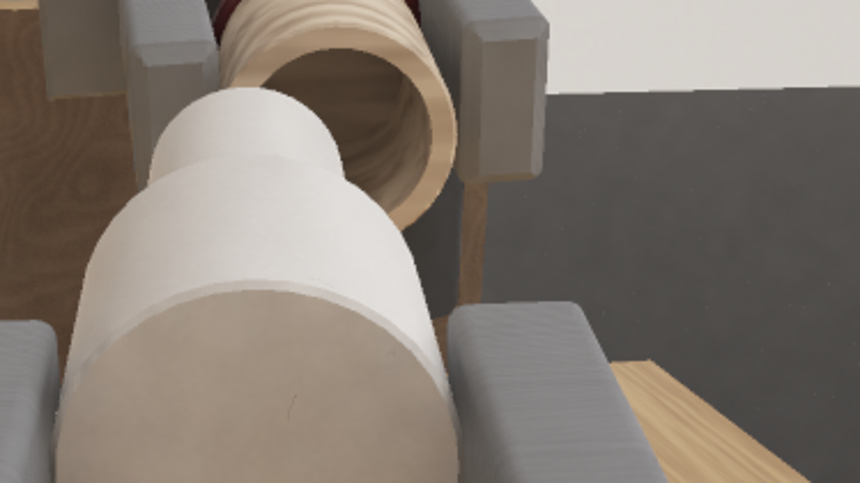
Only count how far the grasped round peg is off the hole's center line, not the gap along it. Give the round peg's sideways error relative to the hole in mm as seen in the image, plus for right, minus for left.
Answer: -10 mm

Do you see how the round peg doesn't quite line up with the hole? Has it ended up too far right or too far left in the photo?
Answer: It's ended up too far left.
